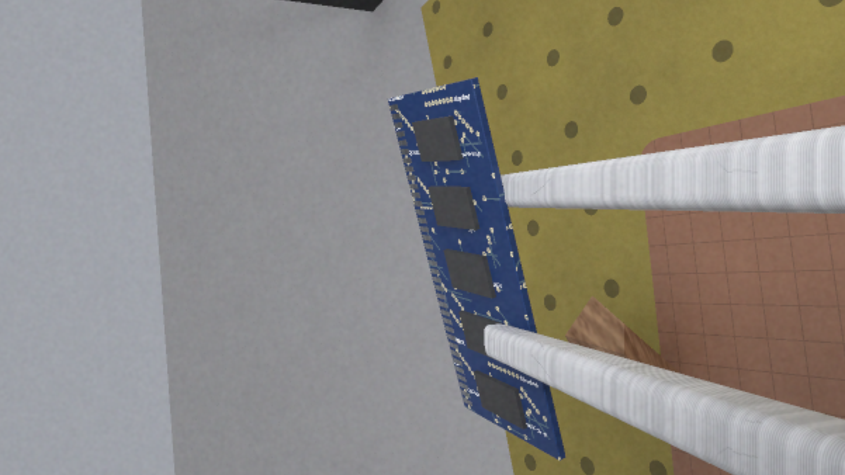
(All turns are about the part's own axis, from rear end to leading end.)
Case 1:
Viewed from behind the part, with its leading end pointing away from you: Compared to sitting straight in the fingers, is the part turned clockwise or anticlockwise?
anticlockwise

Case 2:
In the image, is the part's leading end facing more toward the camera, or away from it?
away

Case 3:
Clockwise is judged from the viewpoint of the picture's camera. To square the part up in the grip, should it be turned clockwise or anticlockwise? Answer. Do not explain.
clockwise

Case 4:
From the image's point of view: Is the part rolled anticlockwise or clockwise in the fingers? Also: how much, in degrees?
16.7 degrees anticlockwise

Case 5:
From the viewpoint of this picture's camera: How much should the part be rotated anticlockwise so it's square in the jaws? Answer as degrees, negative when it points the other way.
-16.7
